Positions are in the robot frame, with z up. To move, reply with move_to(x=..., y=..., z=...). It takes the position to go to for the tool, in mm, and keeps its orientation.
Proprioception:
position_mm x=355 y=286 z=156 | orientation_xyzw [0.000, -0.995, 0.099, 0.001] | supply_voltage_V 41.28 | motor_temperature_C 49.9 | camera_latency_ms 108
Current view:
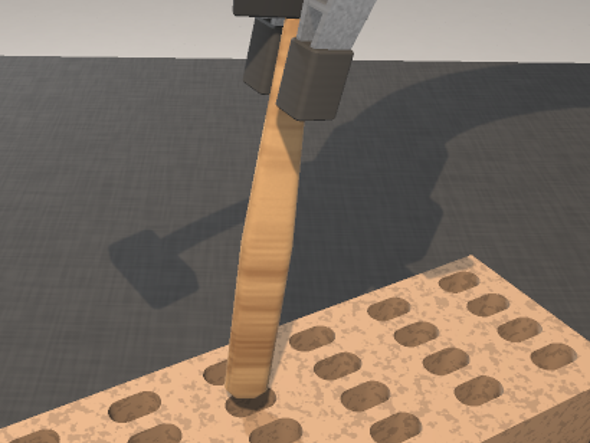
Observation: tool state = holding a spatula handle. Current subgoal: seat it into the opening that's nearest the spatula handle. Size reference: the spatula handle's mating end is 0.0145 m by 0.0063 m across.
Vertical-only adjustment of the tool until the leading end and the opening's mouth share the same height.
move_to(x=355, y=286, z=152)
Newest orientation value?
[0.000, -0.995, 0.099, 0.001]
